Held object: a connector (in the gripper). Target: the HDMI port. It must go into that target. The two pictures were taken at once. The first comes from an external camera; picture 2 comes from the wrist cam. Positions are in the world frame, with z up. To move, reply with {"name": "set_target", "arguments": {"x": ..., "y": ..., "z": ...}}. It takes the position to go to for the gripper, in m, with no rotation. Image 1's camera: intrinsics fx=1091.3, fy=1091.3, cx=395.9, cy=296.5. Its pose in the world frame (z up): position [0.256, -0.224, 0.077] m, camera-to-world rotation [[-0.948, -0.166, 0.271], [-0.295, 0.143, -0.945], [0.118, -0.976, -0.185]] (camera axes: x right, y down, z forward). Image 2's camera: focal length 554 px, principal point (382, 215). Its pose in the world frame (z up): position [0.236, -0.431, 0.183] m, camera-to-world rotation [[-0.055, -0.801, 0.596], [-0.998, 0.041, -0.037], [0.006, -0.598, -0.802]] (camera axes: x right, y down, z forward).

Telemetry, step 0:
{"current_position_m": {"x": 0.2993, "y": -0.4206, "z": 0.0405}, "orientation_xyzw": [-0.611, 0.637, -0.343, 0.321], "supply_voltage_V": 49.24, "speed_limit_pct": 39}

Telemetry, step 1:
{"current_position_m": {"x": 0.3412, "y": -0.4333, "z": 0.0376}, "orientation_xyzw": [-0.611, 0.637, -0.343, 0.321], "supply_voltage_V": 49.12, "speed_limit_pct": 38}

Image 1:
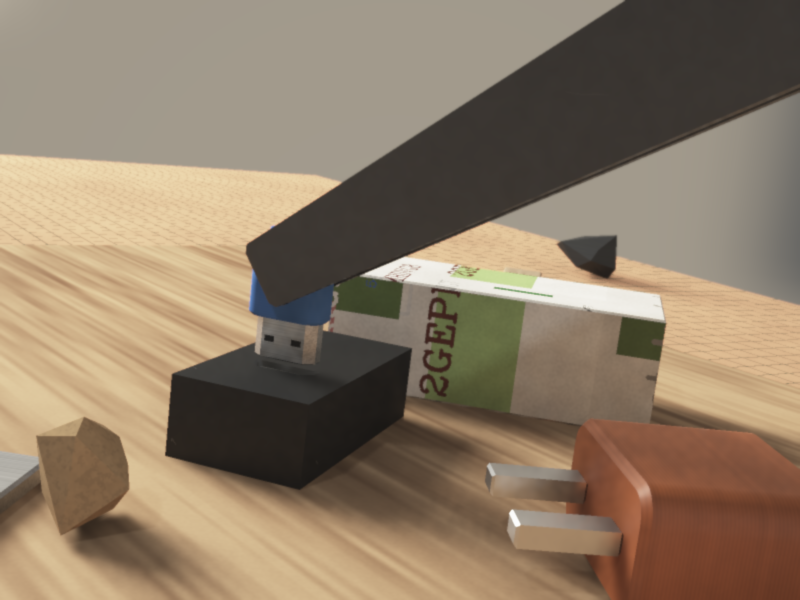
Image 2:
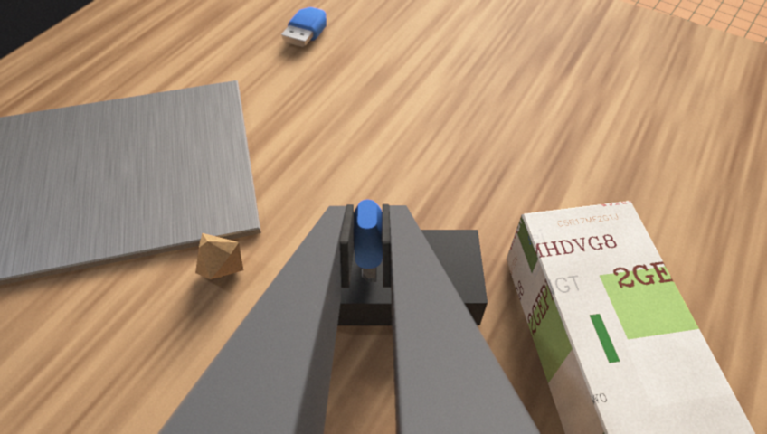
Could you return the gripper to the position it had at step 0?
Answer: {"name": "set_target", "arguments": {"x": 0.2993, "y": -0.4206, "z": 0.0405}}
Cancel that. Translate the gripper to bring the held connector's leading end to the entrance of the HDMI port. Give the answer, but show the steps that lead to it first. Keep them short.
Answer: Now at {"x": 0.3412, "y": -0.4333, "z": 0.0376}
Move by {"x": 0.0002, "y": 0.0000, "z": -0.0021}
x: 0.3412 + 0.0002 = 0.3414
y: -0.4333 + 0.0000 = -0.4333
z: 0.0376 - 0.0021 = 0.0355
Answer: {"name": "set_target", "arguments": {"x": 0.3414, "y": -0.4333, "z": 0.0355}}
